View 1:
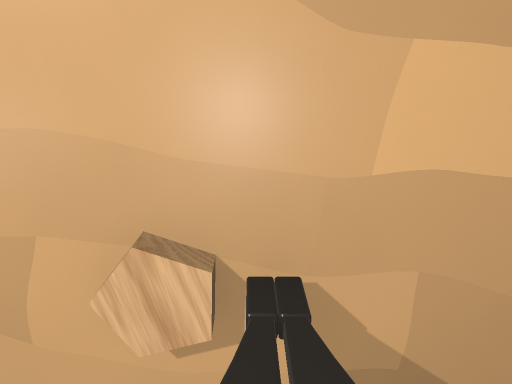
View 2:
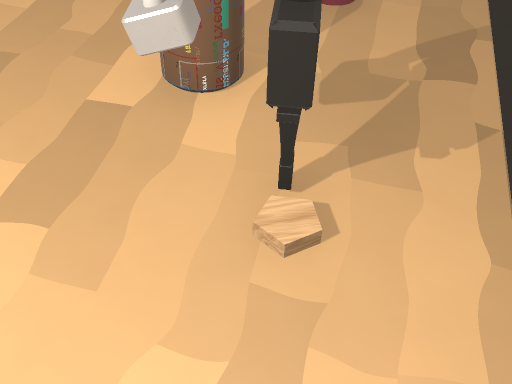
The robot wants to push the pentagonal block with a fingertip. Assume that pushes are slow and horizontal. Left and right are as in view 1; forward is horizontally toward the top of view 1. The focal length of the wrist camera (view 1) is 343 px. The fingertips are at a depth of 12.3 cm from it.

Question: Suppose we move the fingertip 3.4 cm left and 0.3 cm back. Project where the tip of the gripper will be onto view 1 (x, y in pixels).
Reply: [179, 296]

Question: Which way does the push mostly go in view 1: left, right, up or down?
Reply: left

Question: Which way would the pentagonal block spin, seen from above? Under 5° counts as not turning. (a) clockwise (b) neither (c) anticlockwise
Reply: b
